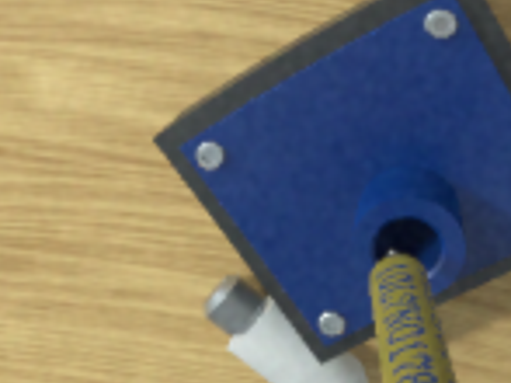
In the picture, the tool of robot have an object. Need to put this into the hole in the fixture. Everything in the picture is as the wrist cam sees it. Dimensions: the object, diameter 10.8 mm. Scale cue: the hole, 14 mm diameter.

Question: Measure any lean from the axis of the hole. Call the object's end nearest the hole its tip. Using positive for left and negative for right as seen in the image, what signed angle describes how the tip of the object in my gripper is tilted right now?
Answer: 5.8°
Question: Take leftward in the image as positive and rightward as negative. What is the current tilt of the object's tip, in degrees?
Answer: 5.8°
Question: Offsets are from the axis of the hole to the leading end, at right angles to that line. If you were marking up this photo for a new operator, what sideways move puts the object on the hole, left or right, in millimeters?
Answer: Right, 3.1 mm
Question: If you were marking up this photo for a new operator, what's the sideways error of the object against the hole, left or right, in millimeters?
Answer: Left, 3.1 mm
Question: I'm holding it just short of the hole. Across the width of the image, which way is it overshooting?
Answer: To the left.
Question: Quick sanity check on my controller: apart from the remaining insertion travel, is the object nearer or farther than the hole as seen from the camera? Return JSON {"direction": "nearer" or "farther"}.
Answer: {"direction": "nearer"}
